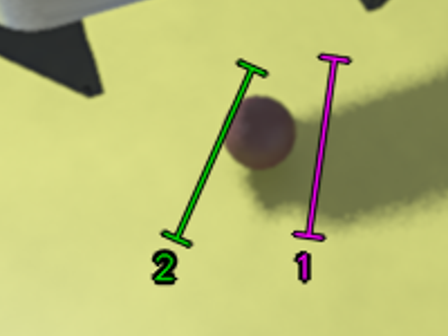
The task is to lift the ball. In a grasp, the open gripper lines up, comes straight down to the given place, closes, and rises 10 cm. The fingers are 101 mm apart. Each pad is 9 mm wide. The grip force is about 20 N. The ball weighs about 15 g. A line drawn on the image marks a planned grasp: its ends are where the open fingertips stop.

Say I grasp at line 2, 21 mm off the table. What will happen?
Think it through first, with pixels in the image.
Open fingertips: (176, 238) and (252, 68)
Way in: clear.
The fingers overlap it by 12 mm from their tips.
They only catch its edge, so the first finger pushes it aside.
Answer: A finger catches its edge, and pushes it aside.
